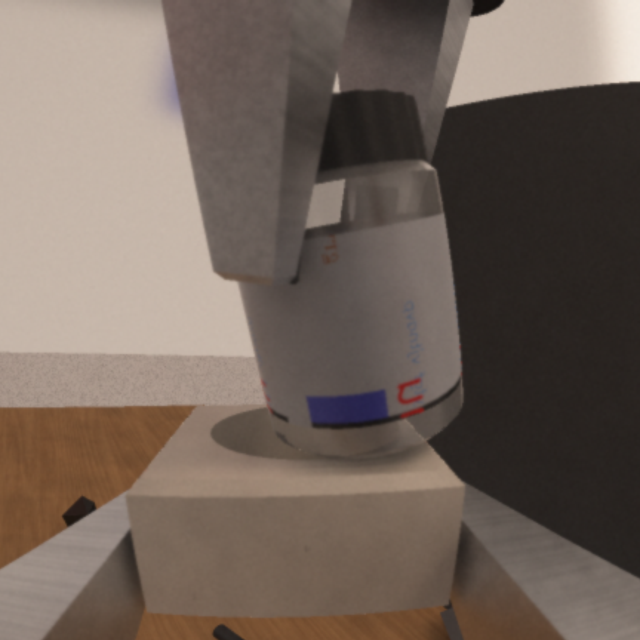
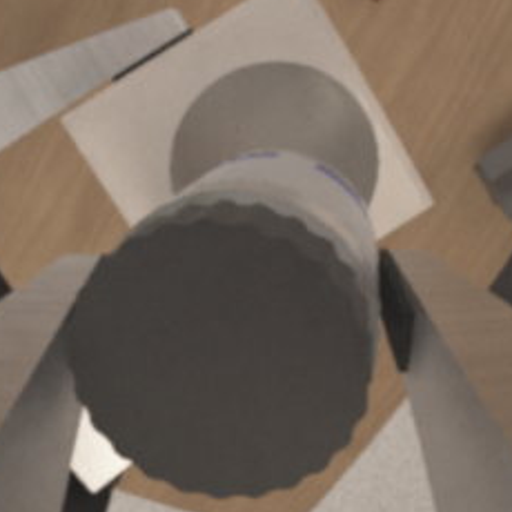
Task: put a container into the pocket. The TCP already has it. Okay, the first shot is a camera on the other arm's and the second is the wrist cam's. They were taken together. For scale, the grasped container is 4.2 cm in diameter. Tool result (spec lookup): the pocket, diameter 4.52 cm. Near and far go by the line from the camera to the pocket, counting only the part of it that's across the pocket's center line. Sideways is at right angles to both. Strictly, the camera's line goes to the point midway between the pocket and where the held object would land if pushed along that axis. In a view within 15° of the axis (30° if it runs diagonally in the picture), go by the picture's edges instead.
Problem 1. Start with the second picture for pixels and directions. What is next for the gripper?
Swing the container's tail end 11° to the right and 8° away from the viewer, pivoting on its leading end. Move the container 6.7 mm to the right and 14.5 mm toward the viewer. Then slide it straight in.
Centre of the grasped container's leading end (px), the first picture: (367, 412)
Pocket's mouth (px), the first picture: (305, 426)
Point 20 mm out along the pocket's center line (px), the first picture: (303, 342)
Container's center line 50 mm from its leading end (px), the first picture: (326, 178)
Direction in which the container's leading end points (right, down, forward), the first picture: [0.21, 0.92, 0.33]
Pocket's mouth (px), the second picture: (276, 167)
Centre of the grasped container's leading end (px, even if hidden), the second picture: (276, 247)
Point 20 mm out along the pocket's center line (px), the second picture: (288, 189)
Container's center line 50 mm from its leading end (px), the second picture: (230, 336)
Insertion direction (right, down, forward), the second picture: [-0.03, -0.13, 0.99]
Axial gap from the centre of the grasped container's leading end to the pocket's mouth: 5.3 mm
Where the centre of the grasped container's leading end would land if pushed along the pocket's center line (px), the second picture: (273, 239)
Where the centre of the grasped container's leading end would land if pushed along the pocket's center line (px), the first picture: (367, 435)

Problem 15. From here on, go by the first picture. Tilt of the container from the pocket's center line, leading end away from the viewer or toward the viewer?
Away

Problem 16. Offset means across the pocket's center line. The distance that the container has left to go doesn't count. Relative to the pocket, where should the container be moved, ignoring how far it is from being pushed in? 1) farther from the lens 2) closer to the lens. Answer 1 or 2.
1

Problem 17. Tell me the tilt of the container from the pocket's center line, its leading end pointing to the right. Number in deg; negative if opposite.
+9
